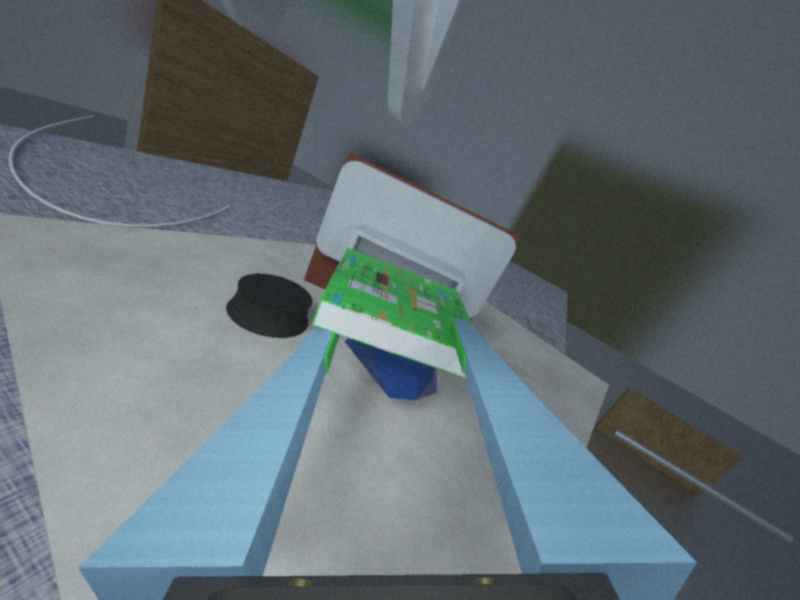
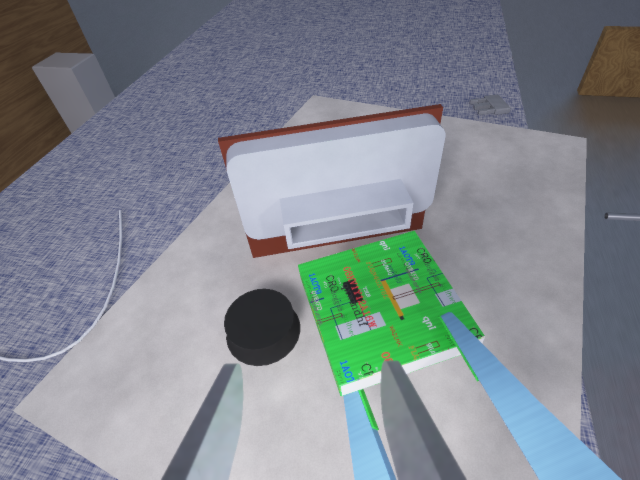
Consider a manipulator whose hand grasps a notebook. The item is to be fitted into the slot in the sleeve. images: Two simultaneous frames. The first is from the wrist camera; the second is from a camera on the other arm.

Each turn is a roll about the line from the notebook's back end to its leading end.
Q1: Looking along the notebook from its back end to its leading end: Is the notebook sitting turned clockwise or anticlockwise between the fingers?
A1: clockwise
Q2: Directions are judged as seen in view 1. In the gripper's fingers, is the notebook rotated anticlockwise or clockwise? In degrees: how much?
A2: clockwise, 22°
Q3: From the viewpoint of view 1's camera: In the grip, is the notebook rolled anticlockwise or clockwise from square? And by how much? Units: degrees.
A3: clockwise, 22°
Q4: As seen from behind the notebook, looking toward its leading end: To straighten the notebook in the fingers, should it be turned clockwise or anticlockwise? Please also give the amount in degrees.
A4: anticlockwise, 22°
